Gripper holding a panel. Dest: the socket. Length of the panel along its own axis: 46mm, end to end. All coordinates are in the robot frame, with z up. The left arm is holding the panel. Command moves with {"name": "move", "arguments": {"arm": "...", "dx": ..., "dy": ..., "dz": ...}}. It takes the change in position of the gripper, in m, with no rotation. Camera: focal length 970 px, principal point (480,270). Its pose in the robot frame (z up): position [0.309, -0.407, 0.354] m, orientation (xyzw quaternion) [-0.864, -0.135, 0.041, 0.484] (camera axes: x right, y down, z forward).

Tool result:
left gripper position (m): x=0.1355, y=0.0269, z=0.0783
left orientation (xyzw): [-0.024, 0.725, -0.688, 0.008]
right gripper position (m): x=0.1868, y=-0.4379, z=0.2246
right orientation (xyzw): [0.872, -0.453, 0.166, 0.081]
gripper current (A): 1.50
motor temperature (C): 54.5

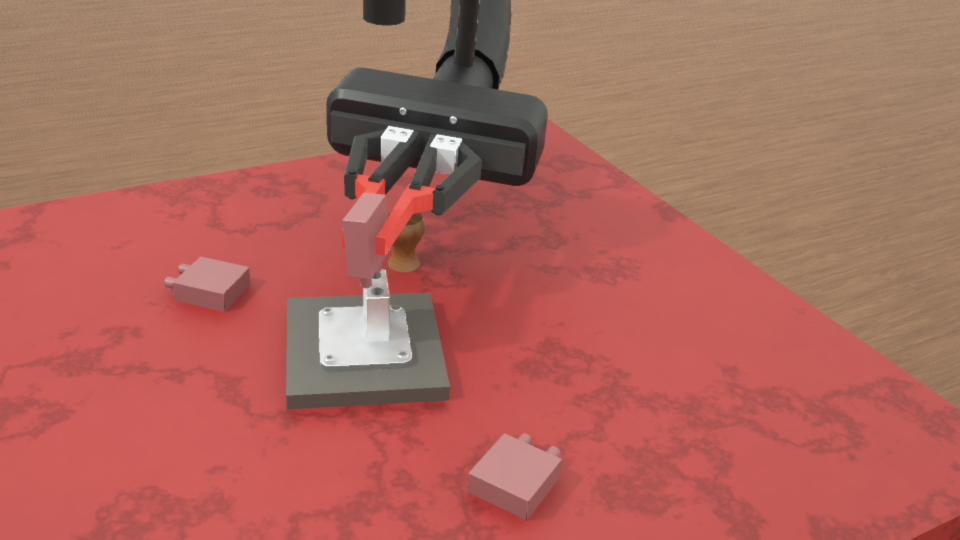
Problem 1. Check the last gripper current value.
1.50 A

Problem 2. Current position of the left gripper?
x=0.1355, y=0.0269, z=0.0783

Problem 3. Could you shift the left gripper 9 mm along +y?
{"name": "move", "arguments": {"arm": "left", "dx": 0.0000, "dy": 0.0090, "dz": 0.0000}}
